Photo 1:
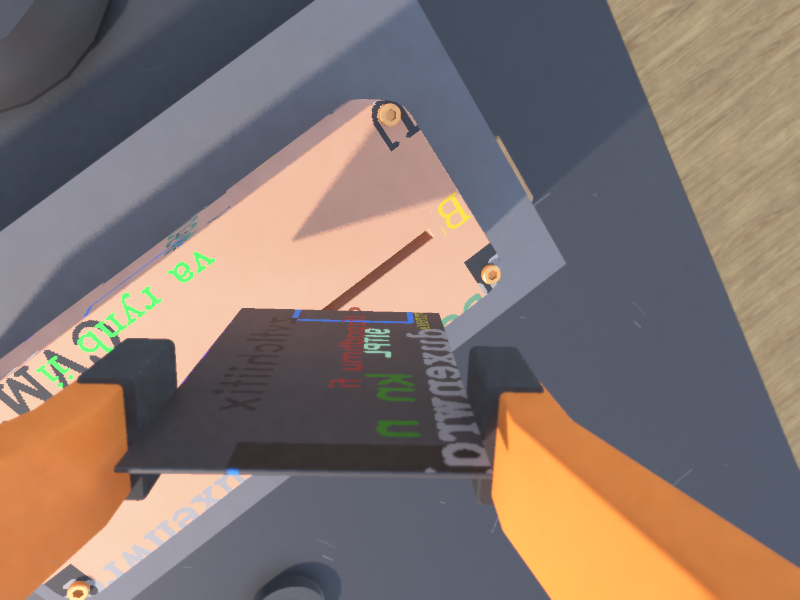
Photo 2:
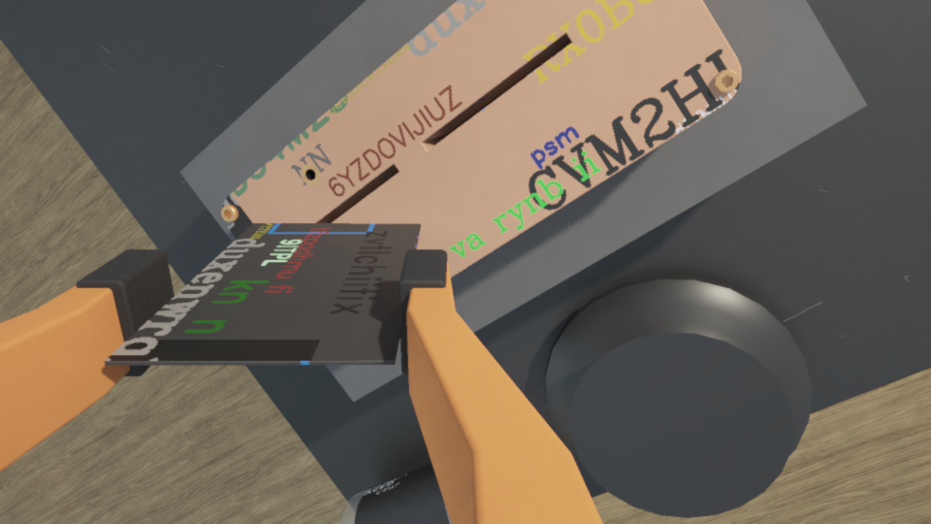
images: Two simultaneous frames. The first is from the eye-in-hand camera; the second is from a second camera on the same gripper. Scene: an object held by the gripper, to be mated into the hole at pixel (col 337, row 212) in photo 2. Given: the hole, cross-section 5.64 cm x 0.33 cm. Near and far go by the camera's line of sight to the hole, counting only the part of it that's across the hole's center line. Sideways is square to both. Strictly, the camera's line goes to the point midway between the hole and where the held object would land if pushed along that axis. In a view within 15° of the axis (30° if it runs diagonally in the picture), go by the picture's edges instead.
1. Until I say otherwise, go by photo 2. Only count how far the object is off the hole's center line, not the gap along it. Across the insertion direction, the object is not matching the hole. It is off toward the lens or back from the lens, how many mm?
Toward the lens, 8.1 mm.

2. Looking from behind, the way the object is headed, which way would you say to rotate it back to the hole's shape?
Counterclockwise.

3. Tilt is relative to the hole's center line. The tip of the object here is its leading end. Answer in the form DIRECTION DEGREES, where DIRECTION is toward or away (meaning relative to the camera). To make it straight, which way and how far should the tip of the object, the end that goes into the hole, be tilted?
toward 12

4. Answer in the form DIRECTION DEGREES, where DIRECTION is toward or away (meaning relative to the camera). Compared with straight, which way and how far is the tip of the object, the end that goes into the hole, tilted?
away 12

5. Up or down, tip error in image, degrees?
Up 10°

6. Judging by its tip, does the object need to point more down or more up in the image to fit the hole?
down

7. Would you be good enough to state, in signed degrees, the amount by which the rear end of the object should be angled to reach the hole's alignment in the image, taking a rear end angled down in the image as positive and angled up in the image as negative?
-10°
